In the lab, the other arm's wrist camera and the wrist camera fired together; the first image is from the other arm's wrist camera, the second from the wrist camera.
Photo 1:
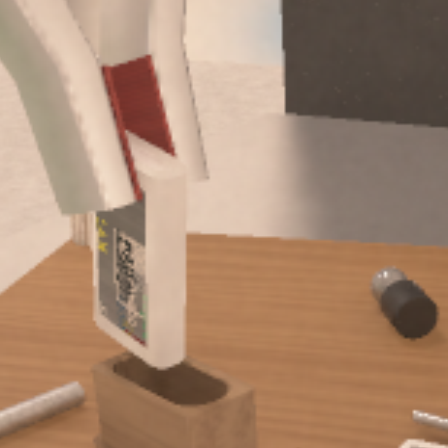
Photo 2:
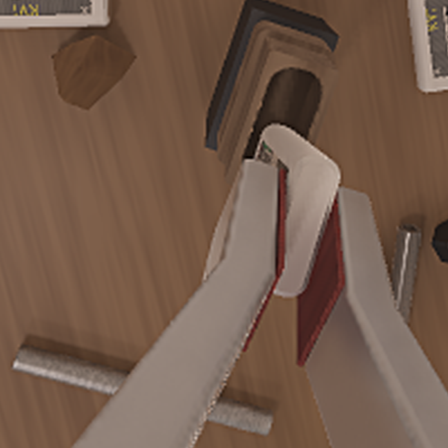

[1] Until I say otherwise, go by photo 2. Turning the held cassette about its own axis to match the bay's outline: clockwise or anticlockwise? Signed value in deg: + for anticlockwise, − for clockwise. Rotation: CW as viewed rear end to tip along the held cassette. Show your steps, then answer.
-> Across its tip, its midline runs from (251, 223) to (281, 129)
Matched to the bay, that would run from (251, 223) to (280, 129)
So it's rolled about 0°
Final answer: 0
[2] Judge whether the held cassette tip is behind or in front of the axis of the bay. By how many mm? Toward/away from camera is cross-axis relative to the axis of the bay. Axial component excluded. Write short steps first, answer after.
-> Photo 2: tip at (266, 176), bay at (282, 127)
Photo 1: tip at (139, 342), bay at (170, 376)
Let g be the gap along the axis, d the offset away from photo 2's camera, and s the offset to the right in photo 2
s ≈ -6.6 mm
In photo 2 it looks 10.2 mm out along the axis: 0.31 g + 0.95 d + 0.06 s = 10.2
In photo 1 it looks 8.5 mm out along the axis: 0.89 g + 0.18 d - 0.41 s = 8.5
Solving: g = 4.6 mm, d = 9.7 mm
Final answer: behind, 9.7 mm
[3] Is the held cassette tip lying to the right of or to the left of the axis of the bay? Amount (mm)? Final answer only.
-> left, 6.6 mm
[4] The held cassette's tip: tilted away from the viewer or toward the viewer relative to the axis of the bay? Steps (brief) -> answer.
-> Tip at (266, 176)
30 mm back along its center line: (286, 204)
If it were straight, that would be at (275, 229)
The difference has a component of 20.1 px toward the viewer
At about 4.56 px/mm, that's 20.1 / 4.56 = 4.4 mm
Its rear end leans asin(4.4 / 30) = 8° that way, so its tip points away from the viewer
Final answer: away
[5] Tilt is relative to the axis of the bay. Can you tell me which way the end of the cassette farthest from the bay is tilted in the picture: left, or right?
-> Right
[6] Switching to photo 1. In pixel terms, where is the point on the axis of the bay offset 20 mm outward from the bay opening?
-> (161, 293)
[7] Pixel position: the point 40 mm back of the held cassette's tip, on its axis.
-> (137, 180)
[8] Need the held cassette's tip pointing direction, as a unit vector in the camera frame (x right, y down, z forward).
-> [-0.04, 0.77, 0.63]
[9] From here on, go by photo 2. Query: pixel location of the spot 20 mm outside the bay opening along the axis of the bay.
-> (290, 154)
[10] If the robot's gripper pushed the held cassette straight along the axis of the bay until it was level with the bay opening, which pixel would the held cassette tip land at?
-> (265, 169)
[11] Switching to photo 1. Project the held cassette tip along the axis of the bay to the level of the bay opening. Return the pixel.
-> (141, 360)
